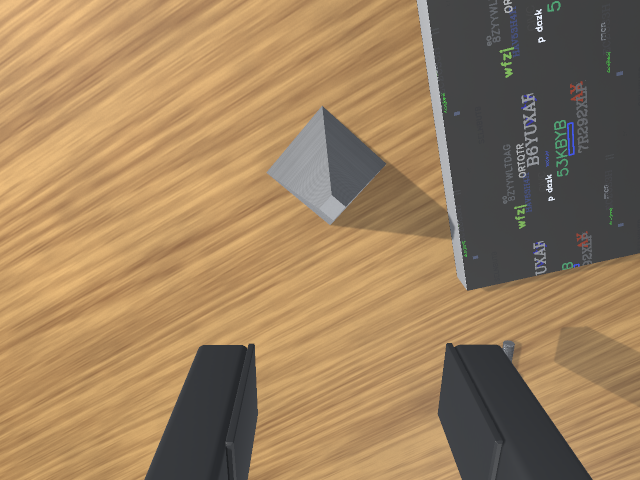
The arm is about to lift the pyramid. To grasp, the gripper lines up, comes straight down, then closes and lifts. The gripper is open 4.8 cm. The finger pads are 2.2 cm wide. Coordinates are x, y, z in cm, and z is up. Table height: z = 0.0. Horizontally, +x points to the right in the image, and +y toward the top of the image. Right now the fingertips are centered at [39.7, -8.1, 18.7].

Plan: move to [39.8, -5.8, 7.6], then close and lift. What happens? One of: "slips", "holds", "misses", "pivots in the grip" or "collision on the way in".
holds

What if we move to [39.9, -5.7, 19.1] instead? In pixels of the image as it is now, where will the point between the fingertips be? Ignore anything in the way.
[361, 305]

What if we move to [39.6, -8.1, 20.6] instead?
[352, 433]

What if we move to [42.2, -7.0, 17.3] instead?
[436, 316]

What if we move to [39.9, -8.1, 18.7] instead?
[359, 378]
